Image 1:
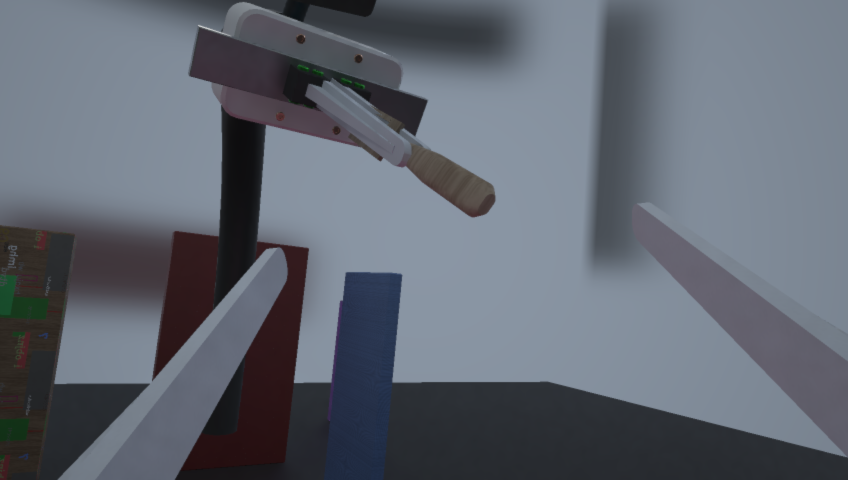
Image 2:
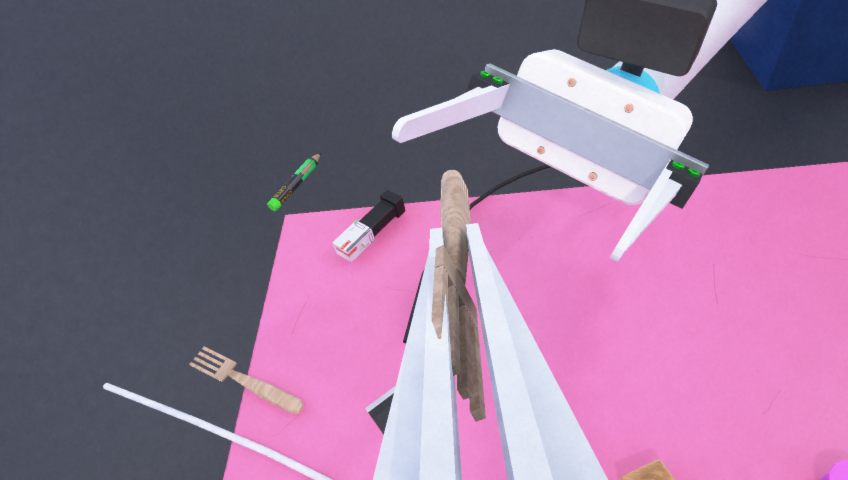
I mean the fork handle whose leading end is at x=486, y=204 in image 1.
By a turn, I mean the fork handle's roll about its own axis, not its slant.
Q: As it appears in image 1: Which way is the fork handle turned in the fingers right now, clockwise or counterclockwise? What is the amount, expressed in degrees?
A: 19° clockwise
